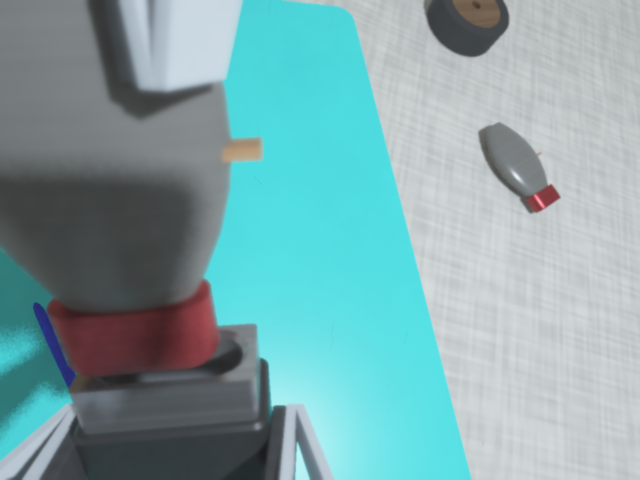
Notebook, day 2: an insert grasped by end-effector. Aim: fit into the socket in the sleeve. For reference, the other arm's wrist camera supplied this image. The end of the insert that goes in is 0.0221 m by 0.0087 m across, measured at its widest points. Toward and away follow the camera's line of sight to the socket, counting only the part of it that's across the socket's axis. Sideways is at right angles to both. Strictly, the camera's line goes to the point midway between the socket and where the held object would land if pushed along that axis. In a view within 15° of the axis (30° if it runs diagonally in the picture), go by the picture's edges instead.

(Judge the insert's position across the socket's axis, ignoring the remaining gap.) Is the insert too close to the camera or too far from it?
Too close
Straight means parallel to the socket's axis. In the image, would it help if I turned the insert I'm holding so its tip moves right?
No
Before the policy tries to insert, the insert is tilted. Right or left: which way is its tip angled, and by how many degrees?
Right, 2 degrees
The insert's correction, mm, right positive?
3.4 mm
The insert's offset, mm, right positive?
-3.4 mm
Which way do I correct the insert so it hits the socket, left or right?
right
